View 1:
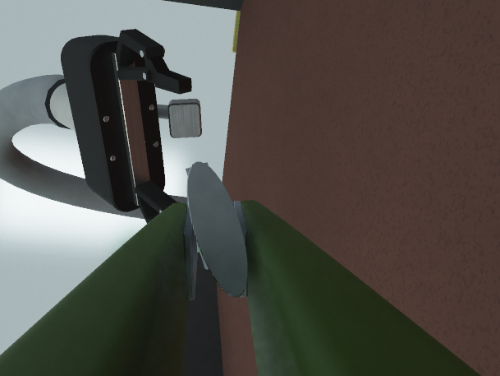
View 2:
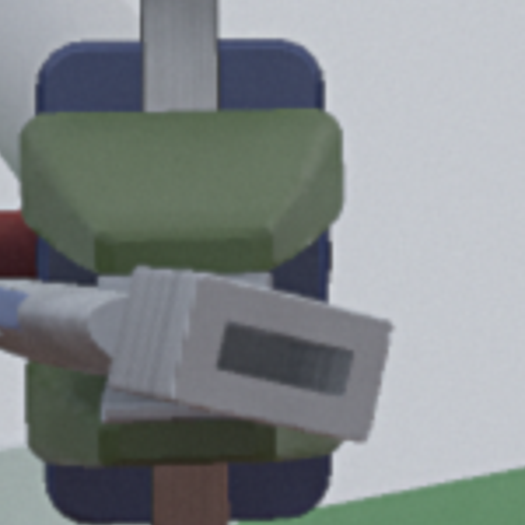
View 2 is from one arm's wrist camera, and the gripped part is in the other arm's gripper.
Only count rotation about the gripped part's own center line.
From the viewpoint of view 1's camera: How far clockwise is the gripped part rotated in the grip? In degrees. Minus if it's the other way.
-16
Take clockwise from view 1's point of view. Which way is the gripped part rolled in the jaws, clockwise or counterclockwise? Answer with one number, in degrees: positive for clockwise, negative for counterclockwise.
-16
